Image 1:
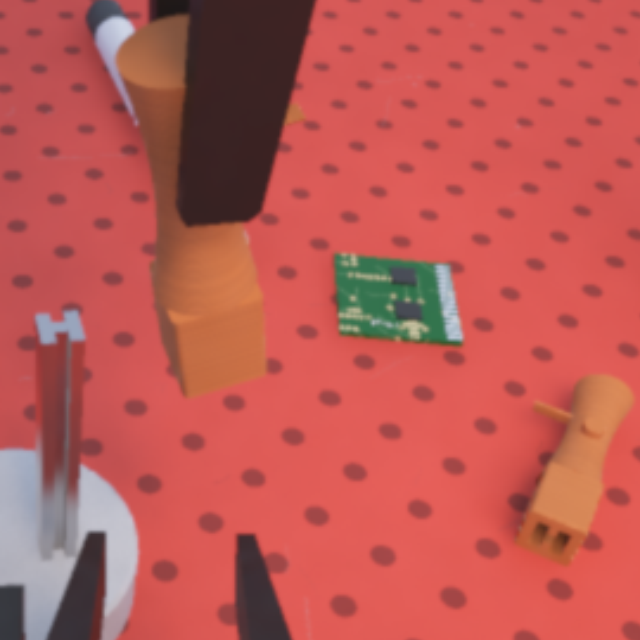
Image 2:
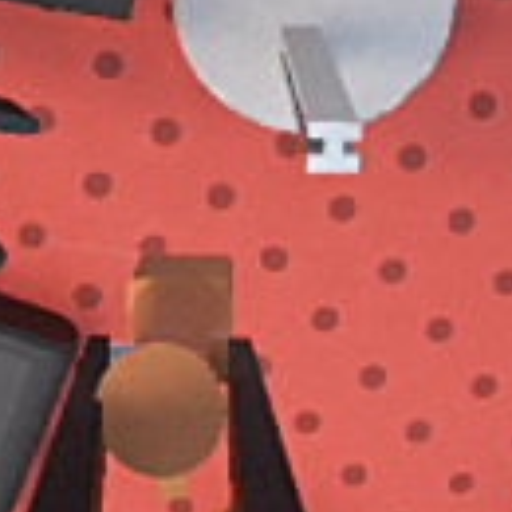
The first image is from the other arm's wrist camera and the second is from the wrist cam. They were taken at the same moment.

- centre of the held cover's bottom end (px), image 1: [213, 357]
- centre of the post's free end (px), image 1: [59, 327]
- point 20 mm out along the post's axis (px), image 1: [61, 221]
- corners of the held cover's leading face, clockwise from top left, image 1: [159, 339], [240, 315], [268, 376], [184, 401]
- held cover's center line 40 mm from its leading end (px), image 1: [187, 126]
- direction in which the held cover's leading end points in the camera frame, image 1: [0.12, 0.58, 0.80]
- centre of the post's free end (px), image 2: [334, 147]
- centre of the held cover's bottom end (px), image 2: [186, 299]
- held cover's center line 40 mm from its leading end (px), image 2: [166, 383]
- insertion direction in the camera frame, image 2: [0.03, -0.37, 0.93]
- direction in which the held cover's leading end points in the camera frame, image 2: [0.09, -0.17, 0.98]
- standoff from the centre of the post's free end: 9 mm
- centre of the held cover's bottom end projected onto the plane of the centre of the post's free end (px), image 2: [185, 271]
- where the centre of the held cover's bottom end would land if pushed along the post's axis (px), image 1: [206, 402]

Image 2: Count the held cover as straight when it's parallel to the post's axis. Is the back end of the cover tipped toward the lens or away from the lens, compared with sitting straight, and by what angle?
Toward the lens, 12°

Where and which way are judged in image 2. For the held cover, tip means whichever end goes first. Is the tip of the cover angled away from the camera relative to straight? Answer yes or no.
yes

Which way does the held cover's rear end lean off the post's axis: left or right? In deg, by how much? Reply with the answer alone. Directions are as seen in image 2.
left, 1 degree

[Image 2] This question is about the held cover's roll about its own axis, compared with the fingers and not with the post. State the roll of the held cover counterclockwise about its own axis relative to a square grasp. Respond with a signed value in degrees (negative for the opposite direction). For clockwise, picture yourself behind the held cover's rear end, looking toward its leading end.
3

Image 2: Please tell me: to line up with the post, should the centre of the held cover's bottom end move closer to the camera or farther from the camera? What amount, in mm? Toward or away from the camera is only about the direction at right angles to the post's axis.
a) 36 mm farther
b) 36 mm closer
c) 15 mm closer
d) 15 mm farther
c

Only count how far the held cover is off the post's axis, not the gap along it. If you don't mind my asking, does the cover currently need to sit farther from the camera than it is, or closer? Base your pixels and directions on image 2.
closer

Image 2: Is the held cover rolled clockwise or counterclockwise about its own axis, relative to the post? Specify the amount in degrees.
counterclockwise, 3 degrees

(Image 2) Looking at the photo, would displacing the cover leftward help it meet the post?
No

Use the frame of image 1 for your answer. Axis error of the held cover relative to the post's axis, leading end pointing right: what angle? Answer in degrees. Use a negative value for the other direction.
11
